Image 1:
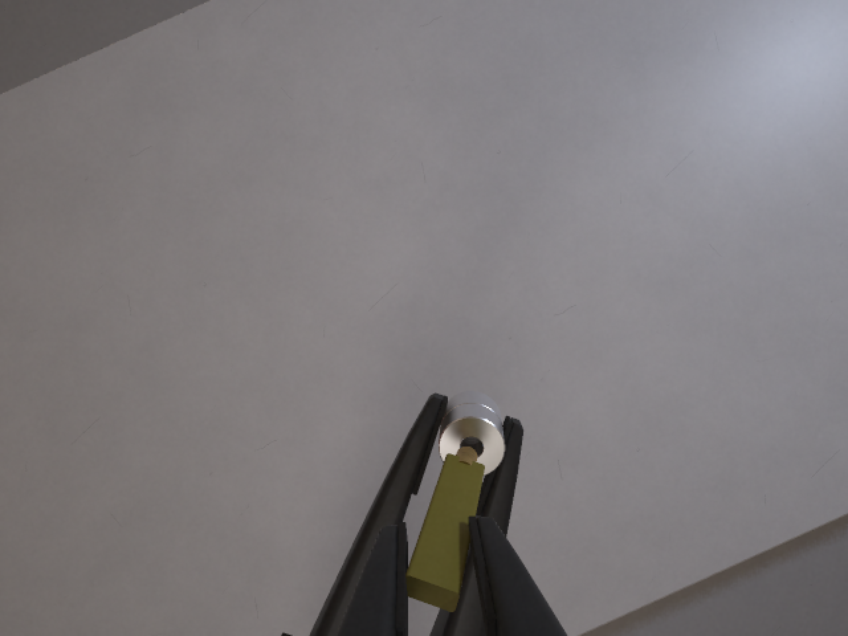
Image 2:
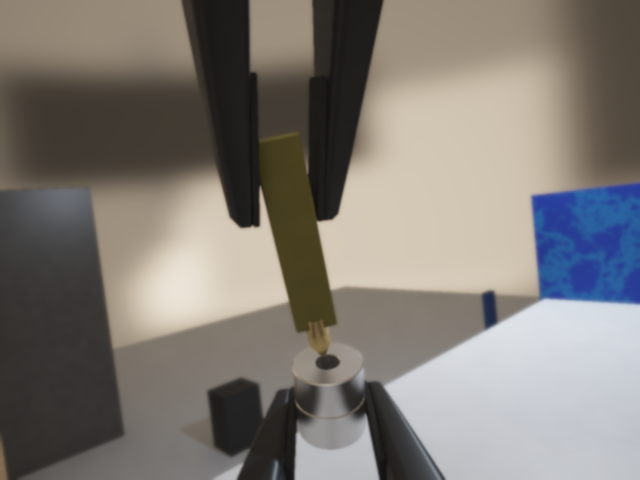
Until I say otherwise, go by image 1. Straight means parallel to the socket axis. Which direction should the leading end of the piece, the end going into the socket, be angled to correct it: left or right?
left

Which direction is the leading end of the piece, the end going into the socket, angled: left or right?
right

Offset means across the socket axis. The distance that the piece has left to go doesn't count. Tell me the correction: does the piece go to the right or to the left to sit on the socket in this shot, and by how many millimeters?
To the right, 1.1 millimeters

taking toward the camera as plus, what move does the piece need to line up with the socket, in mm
-0.8 mm

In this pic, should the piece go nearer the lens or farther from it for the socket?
Farther
